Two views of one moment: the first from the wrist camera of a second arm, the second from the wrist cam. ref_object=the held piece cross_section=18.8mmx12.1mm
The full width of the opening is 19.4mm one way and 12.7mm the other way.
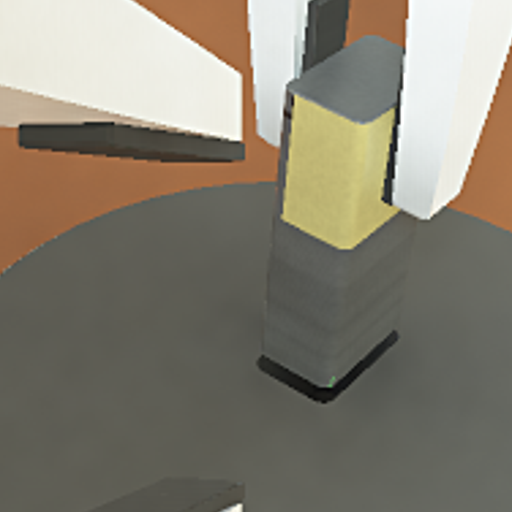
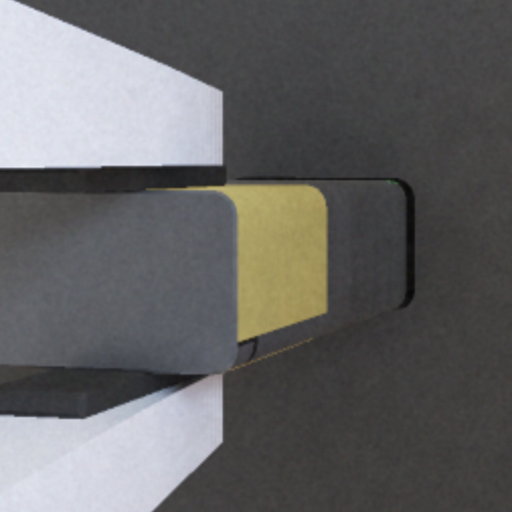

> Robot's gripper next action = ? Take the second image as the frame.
It's lined up and straight, so guide it straight in.

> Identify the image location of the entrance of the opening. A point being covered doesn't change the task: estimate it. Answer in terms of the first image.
[329, 349]

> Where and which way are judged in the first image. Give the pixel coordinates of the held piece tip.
[331, 336]

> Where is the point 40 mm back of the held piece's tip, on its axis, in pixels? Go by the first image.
[364, 93]

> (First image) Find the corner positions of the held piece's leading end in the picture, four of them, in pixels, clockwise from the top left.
[255, 351], [334, 285], [403, 321], [327, 392]

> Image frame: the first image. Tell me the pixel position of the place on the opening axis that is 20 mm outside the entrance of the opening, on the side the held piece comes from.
[344, 238]

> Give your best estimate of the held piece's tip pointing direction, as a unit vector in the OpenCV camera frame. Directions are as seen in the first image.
[-0.16, 0.79, 0.59]

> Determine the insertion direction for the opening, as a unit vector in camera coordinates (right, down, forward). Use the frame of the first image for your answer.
[-0.16, 0.79, 0.59]

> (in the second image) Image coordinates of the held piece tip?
[310, 243]

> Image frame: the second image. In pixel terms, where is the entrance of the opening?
[317, 243]

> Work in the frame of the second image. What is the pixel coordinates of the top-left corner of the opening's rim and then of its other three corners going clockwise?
[224, 177], [414, 177], [414, 311], [224, 306]

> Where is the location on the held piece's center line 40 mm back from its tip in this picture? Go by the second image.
[121, 277]

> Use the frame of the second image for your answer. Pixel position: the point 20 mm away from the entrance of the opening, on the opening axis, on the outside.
[241, 257]

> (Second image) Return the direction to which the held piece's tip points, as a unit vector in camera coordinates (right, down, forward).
[0.23, 0.00, 0.97]

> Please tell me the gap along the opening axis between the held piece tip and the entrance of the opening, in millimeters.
2.6 mm

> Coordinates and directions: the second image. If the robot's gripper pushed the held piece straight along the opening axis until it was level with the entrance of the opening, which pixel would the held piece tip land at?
[319, 242]

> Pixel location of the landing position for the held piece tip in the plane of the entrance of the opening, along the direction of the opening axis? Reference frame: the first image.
[329, 350]
